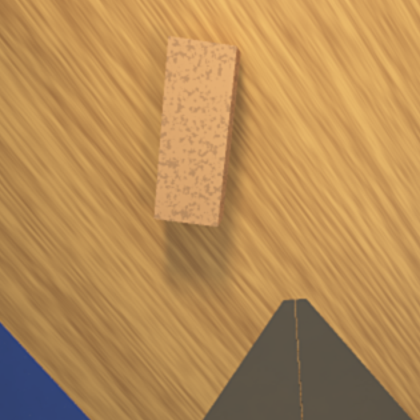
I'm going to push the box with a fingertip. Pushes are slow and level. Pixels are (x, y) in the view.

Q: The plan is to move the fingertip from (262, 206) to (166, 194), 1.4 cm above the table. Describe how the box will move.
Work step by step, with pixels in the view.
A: In the view, it goes mostly left.
The center of mass is at (197, 134).
The push's line passes below the center of mass.
Pushing left, below the center of mass, turns it clockwise.
Answer: It slides, and turns clockwise by about 35° (seen from above).
